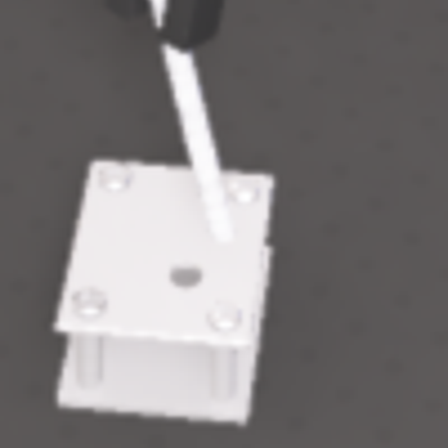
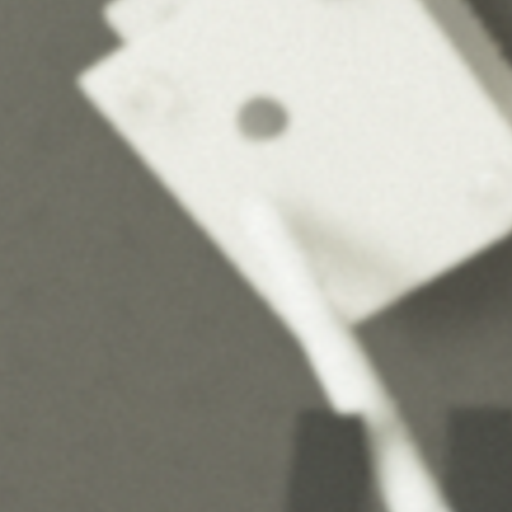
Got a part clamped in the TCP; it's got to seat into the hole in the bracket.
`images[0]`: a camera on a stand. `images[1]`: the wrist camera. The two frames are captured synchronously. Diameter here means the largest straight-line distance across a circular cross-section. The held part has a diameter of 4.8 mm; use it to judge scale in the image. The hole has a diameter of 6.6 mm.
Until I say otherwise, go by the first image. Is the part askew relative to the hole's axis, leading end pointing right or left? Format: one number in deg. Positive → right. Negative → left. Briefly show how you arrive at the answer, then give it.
Leading end at (222,235)
30 mm back along its center line: (190,107)
If it were straight, that would be at (226,125)
The difference has a component of 35.6 px left
At about 5.17 px/mm, that's 35.6 / 5.17 = 6.9 mm
Its tail end leans asin(6.9 / 30) = 13° that way, so its leading end points right
=> 13
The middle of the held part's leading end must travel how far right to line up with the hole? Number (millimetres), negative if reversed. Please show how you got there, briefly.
Leading end at (222,235), hole at (185,274)
Gap along the axis ≈ 3.2 mm
Pushed straight in, it lands at (222,246)
Its miss has a component of 36.0 px right
Scale that way ≈ 5.06 px/mm
Offset = 36.0 / 5.06 = 7.1 mm
=> -7.1
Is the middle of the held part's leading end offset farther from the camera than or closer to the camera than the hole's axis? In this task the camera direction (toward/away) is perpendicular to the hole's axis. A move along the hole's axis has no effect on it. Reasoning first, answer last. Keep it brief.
The first image: leading end at (222,235), hole at (185,274)
The second image: leading end at (262,212), hole at (263,121)
Let g be the gap along the axis, d the offset away from the first image's camera, and s the offset to the right in the first image
s ≈ 7.1 mm
In the first image it looks 7.7 mm out along the axis: 0.68 g + 0.73 d - 0.01 s = 7.7
In the second image it looks 1.4 mm across the axis (right is positive): 0.78 d - 0.63 s = 1.4
Solving: g = 3.3 mm, d = 7.5 mm
=> farther
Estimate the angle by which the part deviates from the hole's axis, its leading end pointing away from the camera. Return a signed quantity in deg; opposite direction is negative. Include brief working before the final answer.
Leading end at (222,235)
30 mm back along its center line: (190,107)
If it were straight, that would be at (226,125)
The difference has a component of 22.9 px farther from the camera
At about 3.67 px/mm, that's 22.9 / 3.67 = 6.2 mm
Its tail end leans asin(6.2 / 30) = 12° that way, so its leading end points closer to the camera
=> -12
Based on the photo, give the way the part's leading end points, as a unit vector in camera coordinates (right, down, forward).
[0.19, 0.91, 0.36]
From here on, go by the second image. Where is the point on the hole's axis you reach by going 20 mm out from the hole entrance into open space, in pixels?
(251,203)
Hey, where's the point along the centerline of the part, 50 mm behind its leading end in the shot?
(391,456)
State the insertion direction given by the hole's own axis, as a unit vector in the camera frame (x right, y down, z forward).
[0.01, -0.58, 0.82]
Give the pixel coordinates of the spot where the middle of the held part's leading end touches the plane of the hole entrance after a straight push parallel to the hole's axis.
(263,200)
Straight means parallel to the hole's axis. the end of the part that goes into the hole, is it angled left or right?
left
